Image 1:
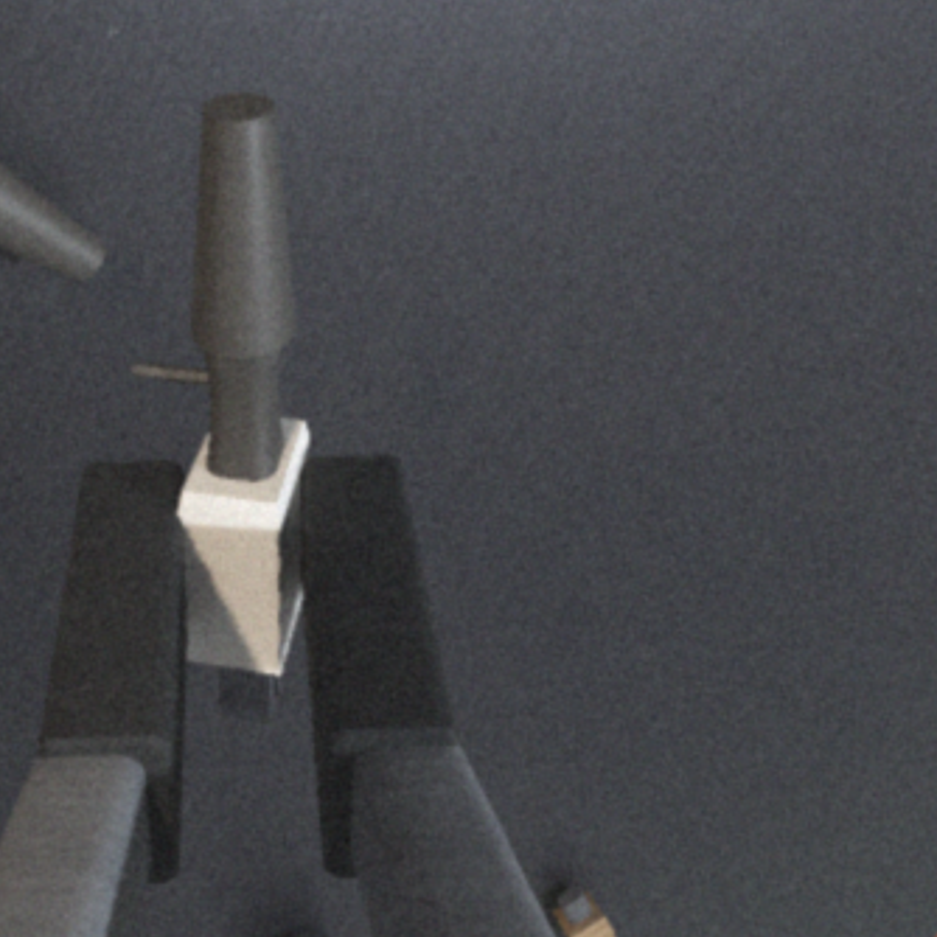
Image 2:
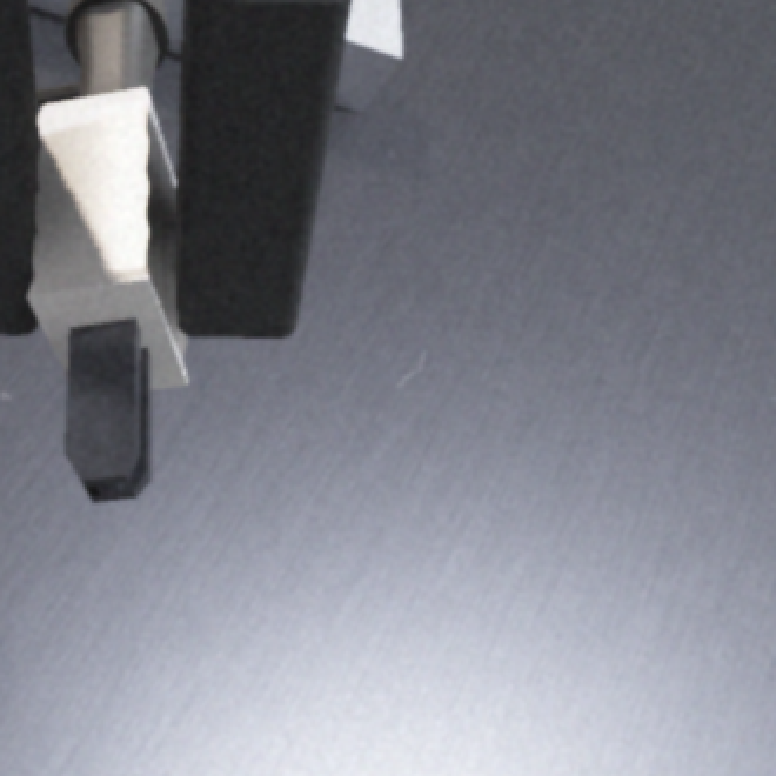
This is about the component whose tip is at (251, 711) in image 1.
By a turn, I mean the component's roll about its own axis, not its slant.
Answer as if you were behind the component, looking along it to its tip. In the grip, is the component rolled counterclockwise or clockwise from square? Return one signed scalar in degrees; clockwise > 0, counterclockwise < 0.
14
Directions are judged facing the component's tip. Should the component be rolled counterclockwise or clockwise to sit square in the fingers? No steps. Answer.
clockwise
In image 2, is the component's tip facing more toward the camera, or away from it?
toward
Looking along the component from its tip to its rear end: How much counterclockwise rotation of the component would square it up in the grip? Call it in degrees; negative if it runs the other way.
-14
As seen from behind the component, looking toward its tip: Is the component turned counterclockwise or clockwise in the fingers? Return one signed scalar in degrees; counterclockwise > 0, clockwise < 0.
-14
